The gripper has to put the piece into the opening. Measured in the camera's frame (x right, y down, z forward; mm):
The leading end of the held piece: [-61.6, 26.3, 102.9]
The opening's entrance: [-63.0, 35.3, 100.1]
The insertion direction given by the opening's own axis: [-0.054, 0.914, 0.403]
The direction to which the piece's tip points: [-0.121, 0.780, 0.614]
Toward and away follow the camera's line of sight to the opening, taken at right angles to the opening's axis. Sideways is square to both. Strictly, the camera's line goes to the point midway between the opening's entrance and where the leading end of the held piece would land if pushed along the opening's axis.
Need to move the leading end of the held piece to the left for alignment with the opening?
yes

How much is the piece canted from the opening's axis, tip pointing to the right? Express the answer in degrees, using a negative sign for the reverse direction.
5.1

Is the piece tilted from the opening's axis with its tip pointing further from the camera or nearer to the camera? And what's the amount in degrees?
further, 14.0°

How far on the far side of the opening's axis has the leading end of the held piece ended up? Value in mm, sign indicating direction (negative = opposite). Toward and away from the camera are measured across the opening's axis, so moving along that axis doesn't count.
4
